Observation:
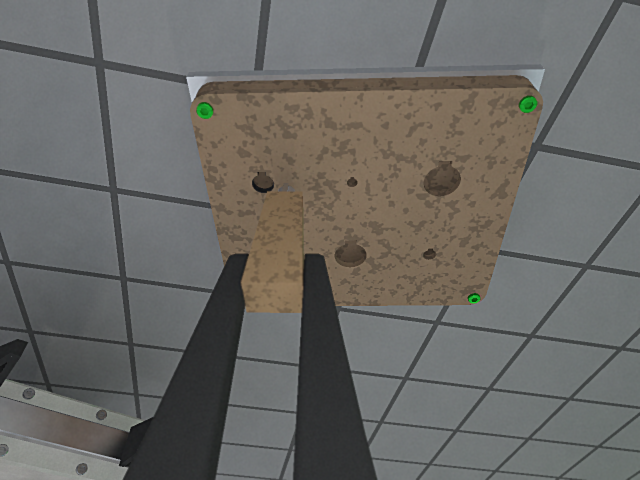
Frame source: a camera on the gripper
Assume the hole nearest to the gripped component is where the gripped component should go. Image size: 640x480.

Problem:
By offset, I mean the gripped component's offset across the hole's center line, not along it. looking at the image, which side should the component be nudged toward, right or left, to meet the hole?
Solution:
left

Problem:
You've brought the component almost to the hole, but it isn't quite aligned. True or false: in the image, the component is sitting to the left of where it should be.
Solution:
False

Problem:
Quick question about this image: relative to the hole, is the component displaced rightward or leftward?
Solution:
It's displaced rightward.
